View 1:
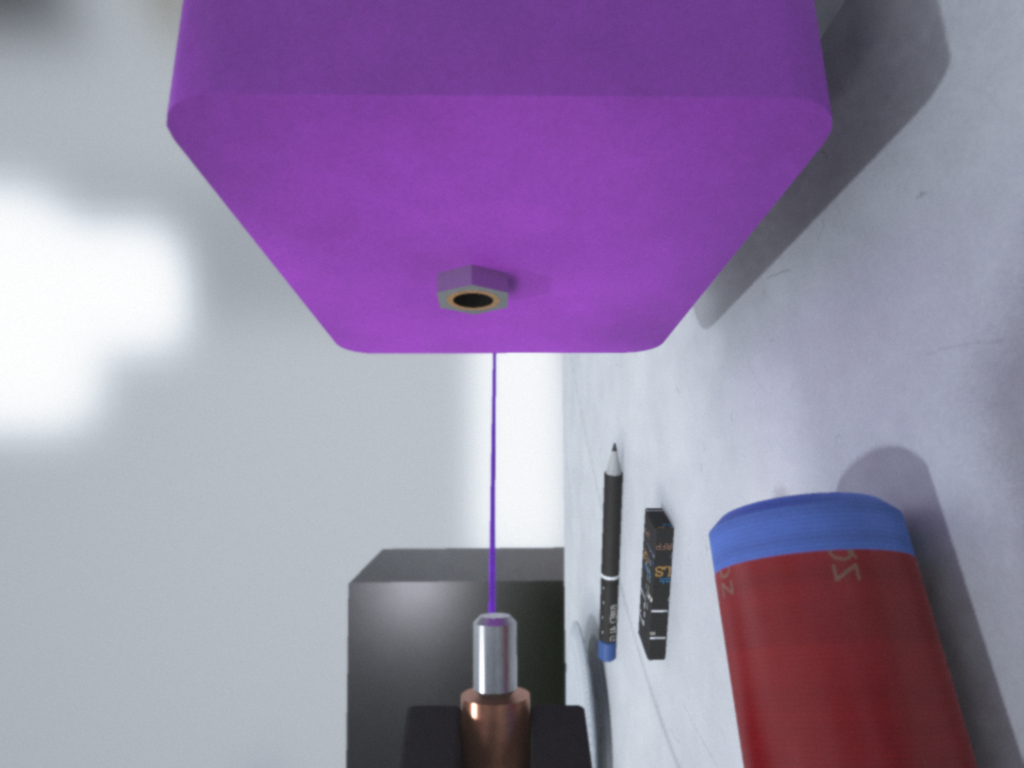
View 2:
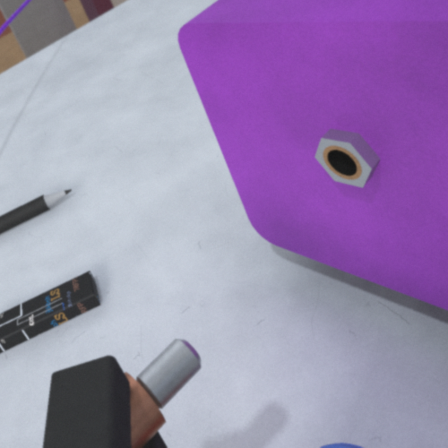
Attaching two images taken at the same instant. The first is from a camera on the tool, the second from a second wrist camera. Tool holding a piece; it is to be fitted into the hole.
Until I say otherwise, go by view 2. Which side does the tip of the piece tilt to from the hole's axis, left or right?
right

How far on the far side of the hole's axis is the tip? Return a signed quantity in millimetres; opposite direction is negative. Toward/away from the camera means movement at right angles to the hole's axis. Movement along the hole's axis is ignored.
3.3

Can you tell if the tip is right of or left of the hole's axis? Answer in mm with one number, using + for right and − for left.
2.9

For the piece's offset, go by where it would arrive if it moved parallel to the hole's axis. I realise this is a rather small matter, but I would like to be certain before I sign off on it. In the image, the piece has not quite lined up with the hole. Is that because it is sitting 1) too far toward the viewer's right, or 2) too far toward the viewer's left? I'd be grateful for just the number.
1

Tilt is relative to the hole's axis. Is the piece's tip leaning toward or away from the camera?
It's leaning toward the camera.
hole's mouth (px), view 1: (473, 300)
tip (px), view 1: (494, 615)
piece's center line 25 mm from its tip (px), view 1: (495, 759)
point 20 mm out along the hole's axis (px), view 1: (472, 391)
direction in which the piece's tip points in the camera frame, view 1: [-0.01, -0.98, 0.18]
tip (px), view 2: (191, 349)
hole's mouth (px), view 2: (341, 162)
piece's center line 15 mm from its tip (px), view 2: (141, 400)
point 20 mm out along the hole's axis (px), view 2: (299, 209)
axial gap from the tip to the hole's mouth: 63.6 mm
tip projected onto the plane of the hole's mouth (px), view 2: (345, 175)
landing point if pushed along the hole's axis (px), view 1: (493, 300)

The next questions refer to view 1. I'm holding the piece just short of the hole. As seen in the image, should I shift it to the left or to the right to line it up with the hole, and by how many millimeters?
To the left, 4.4 mm
